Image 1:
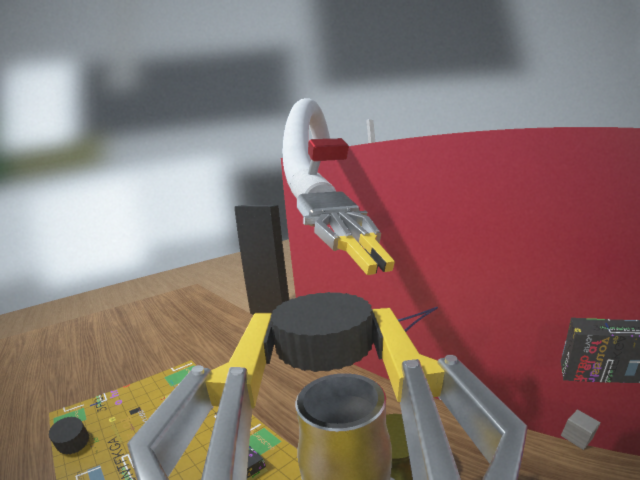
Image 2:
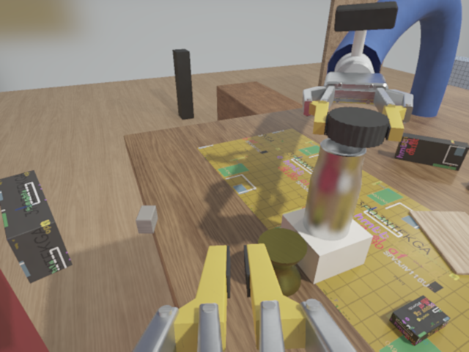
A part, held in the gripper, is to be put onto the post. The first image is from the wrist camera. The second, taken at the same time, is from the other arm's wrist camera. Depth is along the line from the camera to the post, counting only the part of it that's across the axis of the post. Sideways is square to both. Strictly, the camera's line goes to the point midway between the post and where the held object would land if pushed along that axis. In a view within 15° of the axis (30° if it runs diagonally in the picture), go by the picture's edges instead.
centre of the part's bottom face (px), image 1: [324, 343]
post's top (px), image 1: [340, 398]
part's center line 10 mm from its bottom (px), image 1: [322, 326]
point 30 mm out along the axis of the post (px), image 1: [336, 345]
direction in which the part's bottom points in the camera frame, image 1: [0.09, 0.98, 0.20]
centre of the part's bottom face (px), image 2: [353, 136]
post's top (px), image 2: [343, 145]
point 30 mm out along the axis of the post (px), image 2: [349, 116]
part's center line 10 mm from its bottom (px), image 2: [356, 125]
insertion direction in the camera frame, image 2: [-0.01, 0.85, 0.53]
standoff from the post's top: 19.7 mm
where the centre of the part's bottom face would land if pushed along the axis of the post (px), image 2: [349, 155]
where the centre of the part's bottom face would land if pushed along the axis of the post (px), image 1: [327, 375]
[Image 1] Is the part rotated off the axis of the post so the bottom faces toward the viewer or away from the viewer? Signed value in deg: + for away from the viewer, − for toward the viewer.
0
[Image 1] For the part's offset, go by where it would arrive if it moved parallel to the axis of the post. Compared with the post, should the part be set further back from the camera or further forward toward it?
Further forward
